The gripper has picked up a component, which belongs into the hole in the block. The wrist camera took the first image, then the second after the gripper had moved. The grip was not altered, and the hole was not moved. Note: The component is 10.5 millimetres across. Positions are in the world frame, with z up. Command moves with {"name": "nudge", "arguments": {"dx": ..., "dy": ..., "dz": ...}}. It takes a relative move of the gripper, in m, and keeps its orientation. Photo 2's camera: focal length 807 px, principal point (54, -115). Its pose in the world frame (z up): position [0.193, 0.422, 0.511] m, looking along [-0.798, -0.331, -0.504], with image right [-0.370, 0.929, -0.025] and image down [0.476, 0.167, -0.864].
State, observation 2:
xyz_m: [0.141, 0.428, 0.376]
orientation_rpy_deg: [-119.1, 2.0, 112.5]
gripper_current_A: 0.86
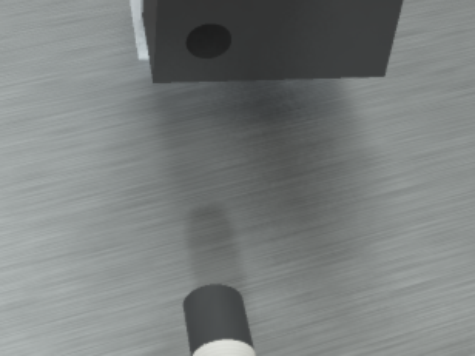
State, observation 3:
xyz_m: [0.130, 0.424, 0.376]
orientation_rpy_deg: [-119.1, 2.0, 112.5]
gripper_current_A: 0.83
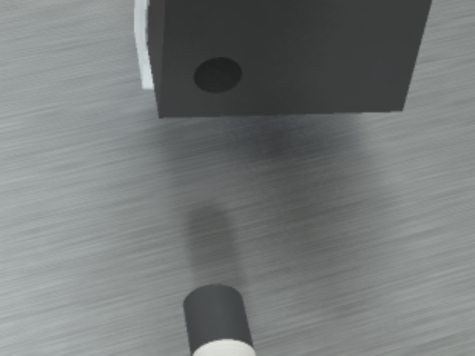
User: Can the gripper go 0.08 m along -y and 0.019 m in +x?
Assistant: {"name": "nudge", "arguments": {"dx": 0.019, "dy": -0.080, "dz": 0.000}}
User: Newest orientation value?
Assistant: [-119.1, 2.0, 112.5]
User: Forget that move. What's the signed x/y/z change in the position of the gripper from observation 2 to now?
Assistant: [-0.011, -0.004, 0.000]
